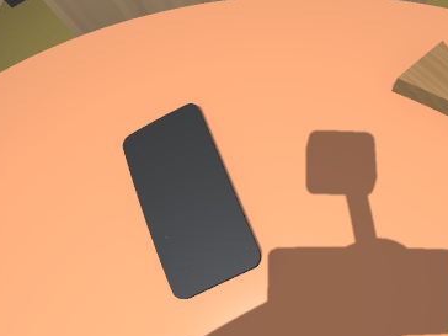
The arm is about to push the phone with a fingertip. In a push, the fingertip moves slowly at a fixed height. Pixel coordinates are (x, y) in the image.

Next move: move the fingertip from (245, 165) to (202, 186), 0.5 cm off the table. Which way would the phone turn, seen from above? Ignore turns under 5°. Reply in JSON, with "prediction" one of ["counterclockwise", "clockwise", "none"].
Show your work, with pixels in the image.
In the image, it goes mostly left.
The center of mass is at (184, 194).
The push's line passes through the center of mass.
Pushing left, through the center of mass, slides it with almost no turn.
Answer: {"prediction": "none"}
